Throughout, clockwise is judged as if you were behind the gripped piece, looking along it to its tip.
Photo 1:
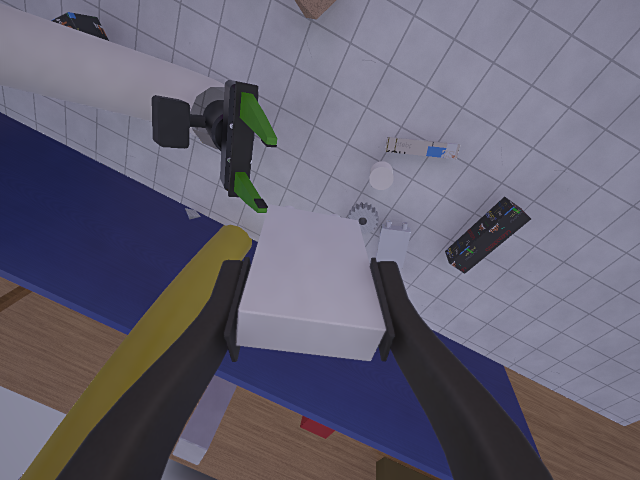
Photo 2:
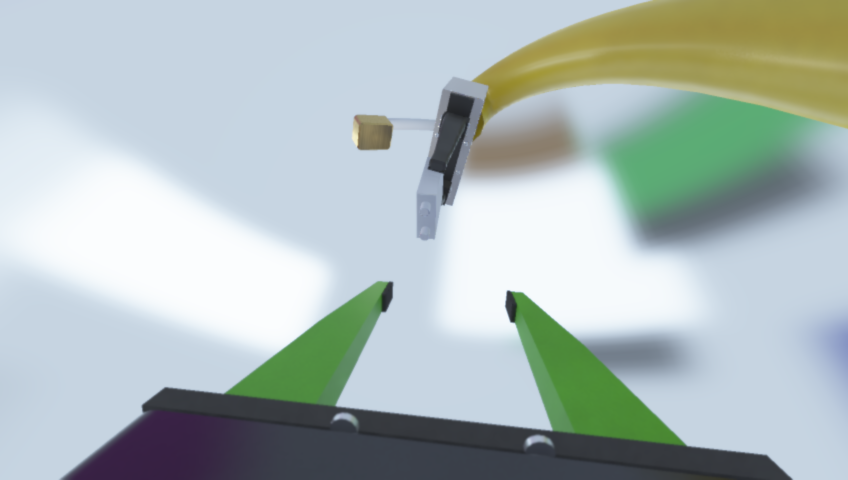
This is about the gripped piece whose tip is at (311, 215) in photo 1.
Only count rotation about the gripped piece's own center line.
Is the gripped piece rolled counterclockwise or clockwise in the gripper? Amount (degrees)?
10.6° clockwise
